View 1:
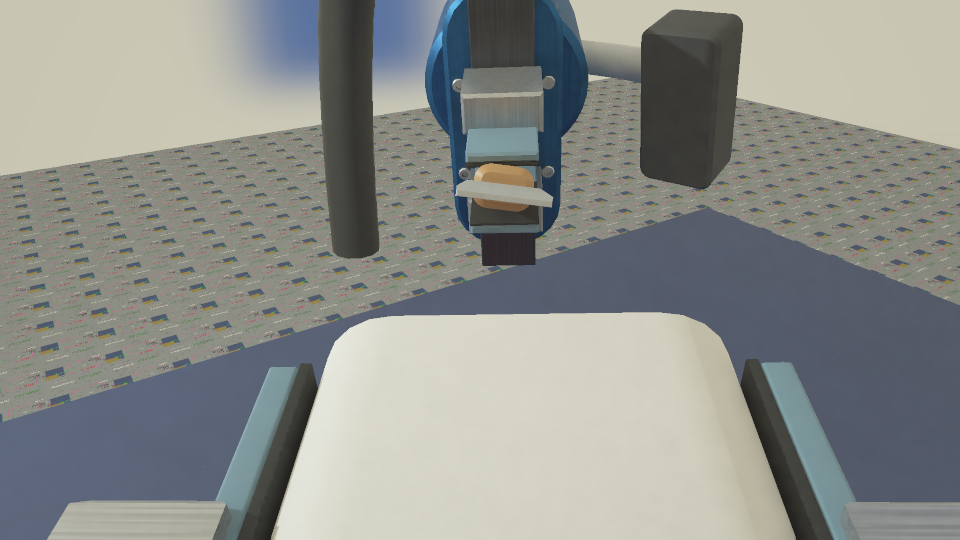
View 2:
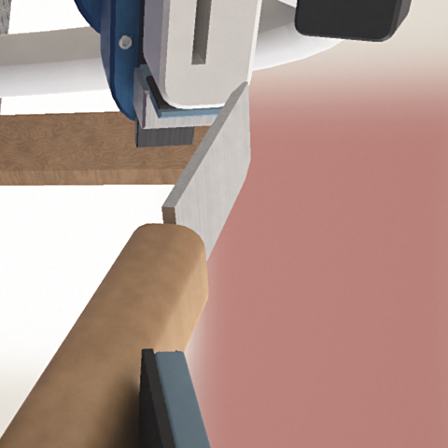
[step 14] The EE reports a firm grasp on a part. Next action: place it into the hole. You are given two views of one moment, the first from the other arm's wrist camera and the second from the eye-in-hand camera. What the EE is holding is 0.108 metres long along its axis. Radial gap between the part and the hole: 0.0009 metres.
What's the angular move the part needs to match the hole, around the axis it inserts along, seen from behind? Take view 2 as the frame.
9 degrees clockwise
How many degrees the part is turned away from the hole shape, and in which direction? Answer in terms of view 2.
9° counterclockwise
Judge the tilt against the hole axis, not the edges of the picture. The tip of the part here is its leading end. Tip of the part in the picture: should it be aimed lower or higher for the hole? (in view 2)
lower
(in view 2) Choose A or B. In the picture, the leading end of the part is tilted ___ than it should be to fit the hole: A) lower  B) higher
B
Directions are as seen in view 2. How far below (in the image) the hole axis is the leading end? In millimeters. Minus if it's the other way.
4.9
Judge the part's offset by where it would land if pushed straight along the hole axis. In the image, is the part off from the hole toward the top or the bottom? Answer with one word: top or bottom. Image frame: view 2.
bottom
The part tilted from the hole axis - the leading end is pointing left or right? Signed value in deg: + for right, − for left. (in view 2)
26
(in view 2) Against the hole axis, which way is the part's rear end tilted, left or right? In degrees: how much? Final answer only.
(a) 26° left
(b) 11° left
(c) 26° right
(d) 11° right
a
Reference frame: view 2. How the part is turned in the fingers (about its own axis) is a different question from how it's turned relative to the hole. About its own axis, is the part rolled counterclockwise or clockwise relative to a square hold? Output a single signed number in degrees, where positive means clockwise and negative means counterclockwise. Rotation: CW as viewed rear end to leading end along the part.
-9
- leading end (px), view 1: (504, 198)
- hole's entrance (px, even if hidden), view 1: (539, 409)
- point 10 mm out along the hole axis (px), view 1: (537, 352)
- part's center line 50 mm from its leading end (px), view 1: (503, 188)
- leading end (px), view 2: (247, 121)
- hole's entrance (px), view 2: (201, 27)
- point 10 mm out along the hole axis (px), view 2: (210, 37)
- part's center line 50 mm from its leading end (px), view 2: (177, 252)
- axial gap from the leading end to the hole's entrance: 53.3 mm
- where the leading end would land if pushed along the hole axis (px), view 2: (194, 45)
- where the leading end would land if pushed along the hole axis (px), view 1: (499, 418)
